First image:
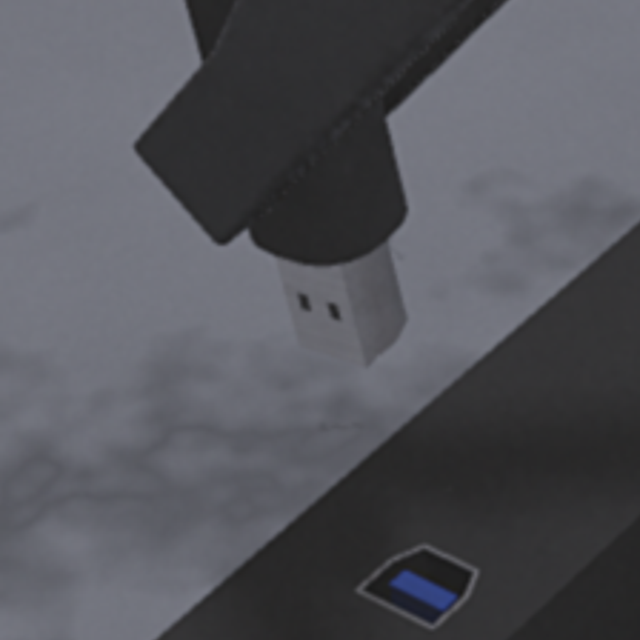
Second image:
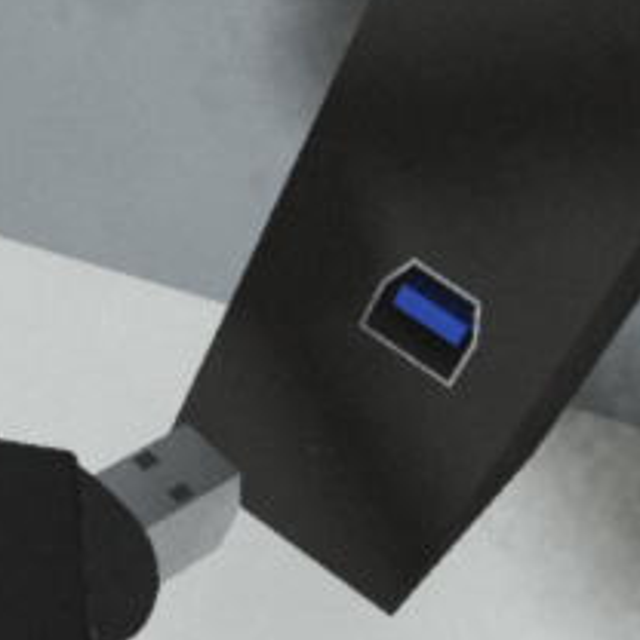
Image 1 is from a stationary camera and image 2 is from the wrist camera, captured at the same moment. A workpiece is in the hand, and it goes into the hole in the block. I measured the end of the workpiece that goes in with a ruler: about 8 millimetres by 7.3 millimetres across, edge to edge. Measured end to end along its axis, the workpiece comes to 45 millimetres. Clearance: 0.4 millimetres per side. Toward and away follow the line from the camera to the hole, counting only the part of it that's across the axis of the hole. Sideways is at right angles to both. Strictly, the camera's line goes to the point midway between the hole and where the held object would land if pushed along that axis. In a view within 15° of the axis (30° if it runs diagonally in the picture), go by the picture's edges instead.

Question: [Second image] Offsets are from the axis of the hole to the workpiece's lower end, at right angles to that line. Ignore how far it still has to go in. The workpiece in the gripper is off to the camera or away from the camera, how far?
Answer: Away from the camera, 2.3 mm.
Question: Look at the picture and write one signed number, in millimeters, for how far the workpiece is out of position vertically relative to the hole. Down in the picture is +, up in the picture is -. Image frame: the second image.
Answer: -2.7 mm
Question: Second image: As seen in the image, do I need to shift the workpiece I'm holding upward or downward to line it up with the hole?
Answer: downward
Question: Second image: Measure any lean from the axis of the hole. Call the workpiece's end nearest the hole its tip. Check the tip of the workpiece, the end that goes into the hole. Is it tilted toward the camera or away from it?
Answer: Toward the camera
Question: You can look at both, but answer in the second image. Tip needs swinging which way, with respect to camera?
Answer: Away from the camera.
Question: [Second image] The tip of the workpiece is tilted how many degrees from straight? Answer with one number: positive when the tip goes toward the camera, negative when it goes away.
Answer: +3°
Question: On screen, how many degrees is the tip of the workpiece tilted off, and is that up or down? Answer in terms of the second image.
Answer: 9°, down
